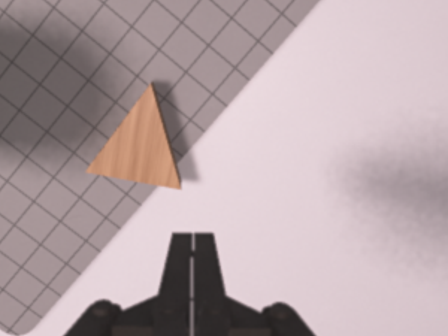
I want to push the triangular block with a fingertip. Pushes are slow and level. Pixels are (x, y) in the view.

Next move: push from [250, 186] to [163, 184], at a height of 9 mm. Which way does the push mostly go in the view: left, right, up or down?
left

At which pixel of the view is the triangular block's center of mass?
[140, 146]

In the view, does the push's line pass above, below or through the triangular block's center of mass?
Below it

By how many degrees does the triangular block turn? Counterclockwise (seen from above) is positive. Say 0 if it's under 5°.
-23
